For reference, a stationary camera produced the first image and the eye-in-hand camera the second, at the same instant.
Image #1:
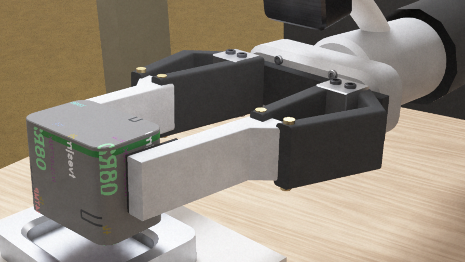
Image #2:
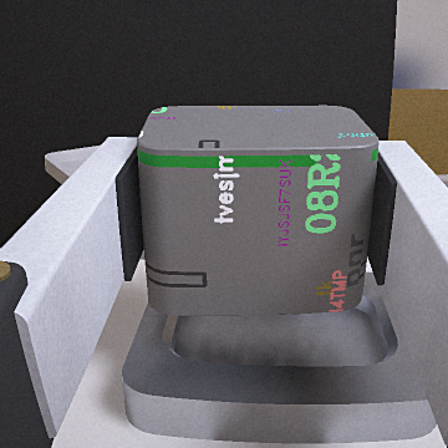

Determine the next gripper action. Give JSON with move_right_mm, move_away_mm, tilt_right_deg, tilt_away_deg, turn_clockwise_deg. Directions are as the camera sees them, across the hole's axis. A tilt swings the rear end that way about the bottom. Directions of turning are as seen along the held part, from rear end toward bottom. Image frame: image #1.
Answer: {"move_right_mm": -4.1, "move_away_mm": 5.7, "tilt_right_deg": -3, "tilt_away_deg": -1, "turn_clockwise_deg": 5}
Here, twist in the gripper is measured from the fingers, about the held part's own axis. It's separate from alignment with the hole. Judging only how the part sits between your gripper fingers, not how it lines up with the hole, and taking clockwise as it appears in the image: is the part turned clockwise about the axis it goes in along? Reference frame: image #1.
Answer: No
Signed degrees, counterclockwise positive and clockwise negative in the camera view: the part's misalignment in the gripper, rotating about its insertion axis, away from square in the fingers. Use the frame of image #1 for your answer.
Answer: 4°
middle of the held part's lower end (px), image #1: (96, 213)
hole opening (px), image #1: (88, 234)
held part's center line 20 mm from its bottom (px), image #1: (94, 166)
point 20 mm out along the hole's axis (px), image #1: (83, 189)
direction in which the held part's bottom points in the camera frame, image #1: [-0.02, 0.93, 0.36]
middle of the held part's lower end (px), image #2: (253, 277)
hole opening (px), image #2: (280, 318)
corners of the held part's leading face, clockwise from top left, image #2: (159, 245), (339, 242), (367, 310), (144, 315)
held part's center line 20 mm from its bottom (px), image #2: (255, 202)
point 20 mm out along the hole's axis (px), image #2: (285, 247)
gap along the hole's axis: 12.0 mm
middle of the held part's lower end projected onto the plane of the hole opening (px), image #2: (251, 318)
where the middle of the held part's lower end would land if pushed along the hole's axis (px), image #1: (100, 239)
